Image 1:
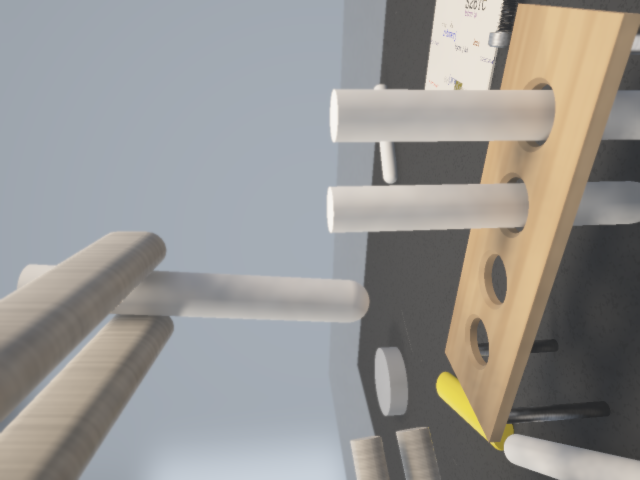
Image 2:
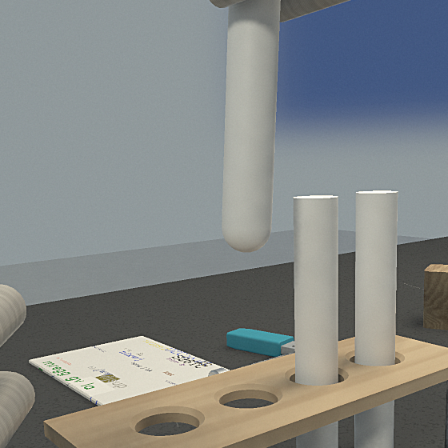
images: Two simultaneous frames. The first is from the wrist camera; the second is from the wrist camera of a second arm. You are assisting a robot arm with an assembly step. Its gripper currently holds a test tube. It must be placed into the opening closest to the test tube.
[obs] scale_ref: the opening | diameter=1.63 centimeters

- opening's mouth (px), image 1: (491, 279)
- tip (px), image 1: (368, 302)
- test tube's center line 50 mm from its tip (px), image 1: (199, 294)
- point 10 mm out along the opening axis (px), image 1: (461, 280)
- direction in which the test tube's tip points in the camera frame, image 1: [0.99, 0.06, 0.13]
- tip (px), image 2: (245, 252)
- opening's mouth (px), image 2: (248, 395)
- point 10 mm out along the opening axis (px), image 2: (247, 360)
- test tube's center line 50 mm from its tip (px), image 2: (252, 49)
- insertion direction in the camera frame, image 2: [0.03, 0.98, 0.19]
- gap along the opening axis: 40.8 mm
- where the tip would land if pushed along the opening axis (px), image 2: (249, 402)
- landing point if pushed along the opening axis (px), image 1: (496, 296)

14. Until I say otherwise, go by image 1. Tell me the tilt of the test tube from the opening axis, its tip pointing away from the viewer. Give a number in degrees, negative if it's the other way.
+2

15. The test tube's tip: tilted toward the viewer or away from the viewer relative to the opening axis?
away

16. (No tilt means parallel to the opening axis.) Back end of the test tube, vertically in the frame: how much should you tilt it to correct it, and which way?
5°, down

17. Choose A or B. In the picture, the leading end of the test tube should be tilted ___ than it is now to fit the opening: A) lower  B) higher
B

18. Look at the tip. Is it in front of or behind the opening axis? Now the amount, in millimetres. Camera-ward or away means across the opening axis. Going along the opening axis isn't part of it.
in front, 1.9 mm

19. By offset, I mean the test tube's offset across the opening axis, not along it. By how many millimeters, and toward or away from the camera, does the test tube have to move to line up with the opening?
1.9 mm away from the camera.
